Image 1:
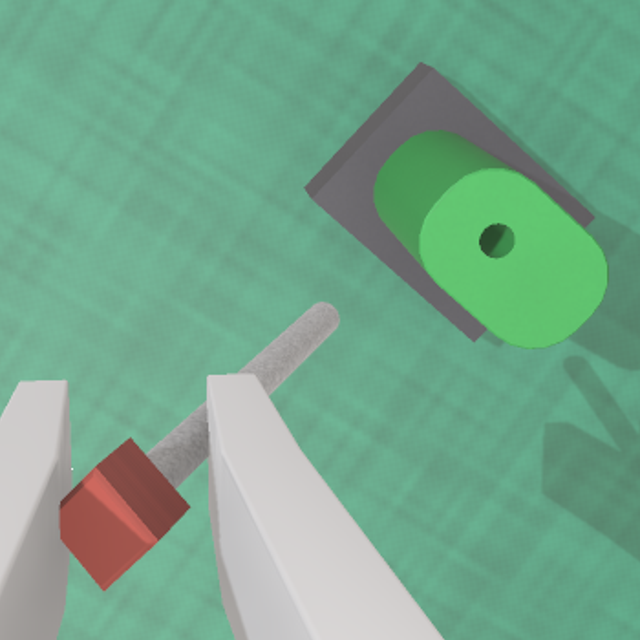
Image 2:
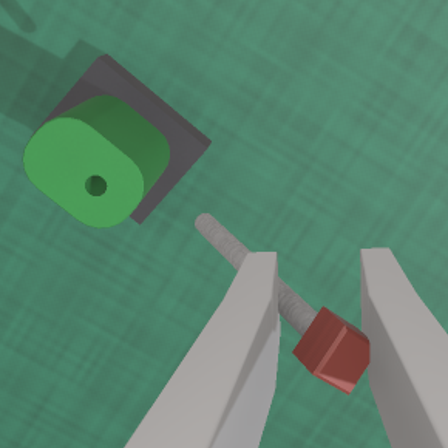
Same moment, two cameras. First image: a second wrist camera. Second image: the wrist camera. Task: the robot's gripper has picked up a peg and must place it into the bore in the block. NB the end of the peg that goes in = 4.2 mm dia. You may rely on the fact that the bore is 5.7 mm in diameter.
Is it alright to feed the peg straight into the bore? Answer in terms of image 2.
No. Swing the peg's rear end 28.2 deg left, pivoting on its leading end. Move the peg 32 mm left and 1 mm toward the bottom of the picture. Then slide it straight in.
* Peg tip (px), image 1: [325, 316]
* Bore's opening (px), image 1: [497, 240]
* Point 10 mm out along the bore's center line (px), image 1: [519, 259]
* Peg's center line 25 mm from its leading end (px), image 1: [253, 383]
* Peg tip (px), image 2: [203, 221]
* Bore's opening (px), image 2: [95, 185]
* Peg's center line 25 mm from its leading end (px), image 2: [249, 266]
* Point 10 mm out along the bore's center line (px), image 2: [82, 198]
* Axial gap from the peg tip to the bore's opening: 30 mm
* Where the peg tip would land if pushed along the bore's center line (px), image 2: [222, 180]
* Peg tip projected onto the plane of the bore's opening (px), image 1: [291, 250]
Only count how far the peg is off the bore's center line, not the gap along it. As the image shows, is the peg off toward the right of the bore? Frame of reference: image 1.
No
